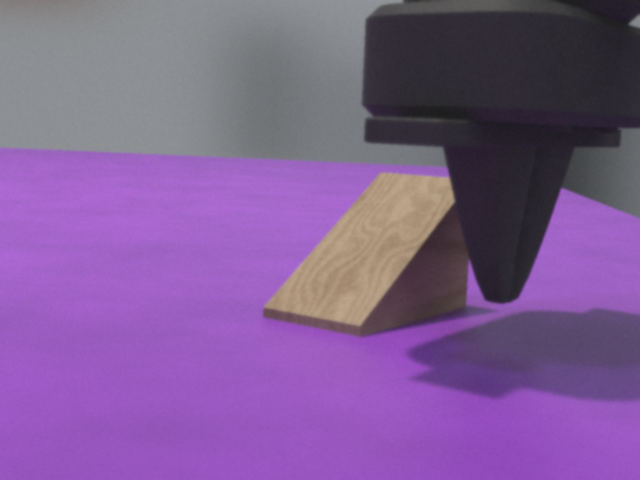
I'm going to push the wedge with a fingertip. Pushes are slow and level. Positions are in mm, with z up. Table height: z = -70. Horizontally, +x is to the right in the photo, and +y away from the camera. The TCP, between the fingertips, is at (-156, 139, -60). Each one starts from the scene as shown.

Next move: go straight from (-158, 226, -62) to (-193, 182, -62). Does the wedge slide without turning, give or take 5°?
No

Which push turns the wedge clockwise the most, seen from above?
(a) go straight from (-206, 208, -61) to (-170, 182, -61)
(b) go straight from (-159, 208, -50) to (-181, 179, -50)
(a)

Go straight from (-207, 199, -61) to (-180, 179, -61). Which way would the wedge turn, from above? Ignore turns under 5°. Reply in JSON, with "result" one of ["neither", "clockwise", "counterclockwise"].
{"result": "clockwise"}

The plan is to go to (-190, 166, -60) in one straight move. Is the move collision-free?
No.

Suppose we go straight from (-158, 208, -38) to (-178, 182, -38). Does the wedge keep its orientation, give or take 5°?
Yes.

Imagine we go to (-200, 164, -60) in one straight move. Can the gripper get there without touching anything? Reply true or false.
false

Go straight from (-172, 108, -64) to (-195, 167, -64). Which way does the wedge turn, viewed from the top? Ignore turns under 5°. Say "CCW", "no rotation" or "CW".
CW
